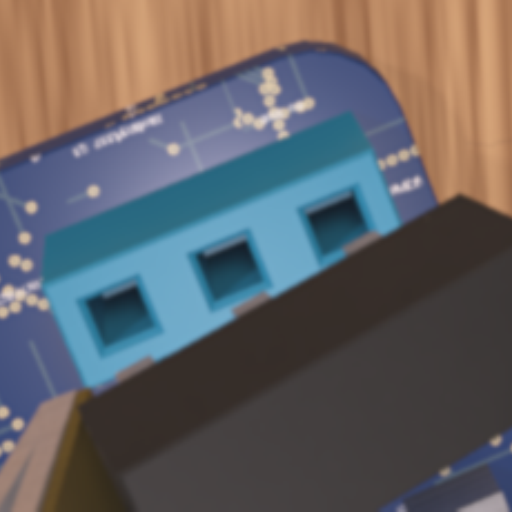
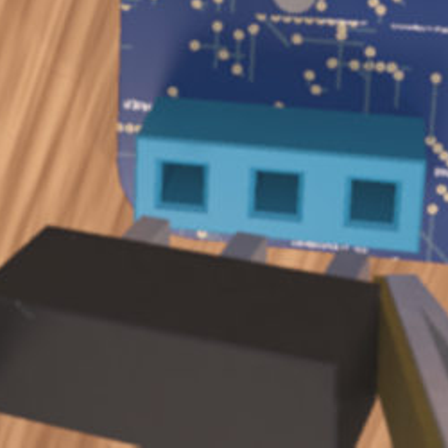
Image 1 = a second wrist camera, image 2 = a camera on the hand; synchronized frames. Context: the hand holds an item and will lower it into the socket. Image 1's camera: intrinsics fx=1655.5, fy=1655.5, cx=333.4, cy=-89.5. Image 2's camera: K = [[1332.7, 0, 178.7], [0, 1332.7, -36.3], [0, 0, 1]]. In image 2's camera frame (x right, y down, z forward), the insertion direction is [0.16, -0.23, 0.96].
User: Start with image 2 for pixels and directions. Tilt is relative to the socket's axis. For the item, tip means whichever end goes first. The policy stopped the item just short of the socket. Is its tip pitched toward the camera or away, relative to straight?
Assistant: Its tip is pitched toward the camera.

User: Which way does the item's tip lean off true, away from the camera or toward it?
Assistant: Toward

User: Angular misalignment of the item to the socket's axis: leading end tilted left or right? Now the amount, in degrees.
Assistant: 12 deg right

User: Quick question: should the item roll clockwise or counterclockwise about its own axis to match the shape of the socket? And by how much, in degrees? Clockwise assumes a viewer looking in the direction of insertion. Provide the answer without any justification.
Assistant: 2 deg clockwise

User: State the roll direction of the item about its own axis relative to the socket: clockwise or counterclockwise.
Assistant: Counterclockwise
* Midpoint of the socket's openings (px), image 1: (230, 270)
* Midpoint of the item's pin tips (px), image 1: (255, 316)
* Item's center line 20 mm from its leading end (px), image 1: (324, 379)
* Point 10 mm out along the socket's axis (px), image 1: (238, 306)
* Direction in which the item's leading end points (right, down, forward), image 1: [-0.33, -0.02, 0.94]
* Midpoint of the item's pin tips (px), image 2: (252, 247)
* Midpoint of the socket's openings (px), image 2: (275, 194)
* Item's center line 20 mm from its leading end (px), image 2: (188, 332)
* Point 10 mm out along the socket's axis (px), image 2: (268, 228)
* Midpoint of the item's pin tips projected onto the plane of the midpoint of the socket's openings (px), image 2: (264, 196)
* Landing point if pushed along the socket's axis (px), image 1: (241, 261)
